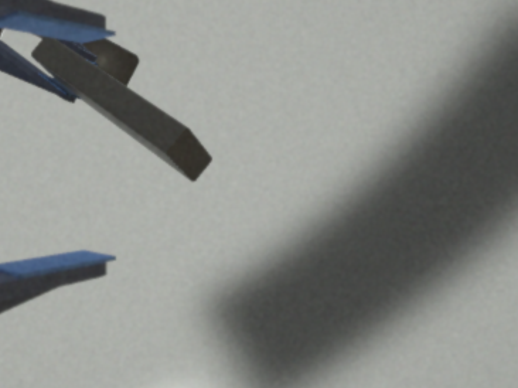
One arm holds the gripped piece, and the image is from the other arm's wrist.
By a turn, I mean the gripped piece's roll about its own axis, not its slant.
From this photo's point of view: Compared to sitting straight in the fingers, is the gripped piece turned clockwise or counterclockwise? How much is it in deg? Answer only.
Clockwise, 18°
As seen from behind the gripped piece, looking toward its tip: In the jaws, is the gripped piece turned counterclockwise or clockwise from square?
Counterclockwise
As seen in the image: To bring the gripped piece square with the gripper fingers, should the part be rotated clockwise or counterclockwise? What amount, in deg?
Counterclockwise, 18°
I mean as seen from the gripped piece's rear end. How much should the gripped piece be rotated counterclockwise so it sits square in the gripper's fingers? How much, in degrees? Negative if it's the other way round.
-18
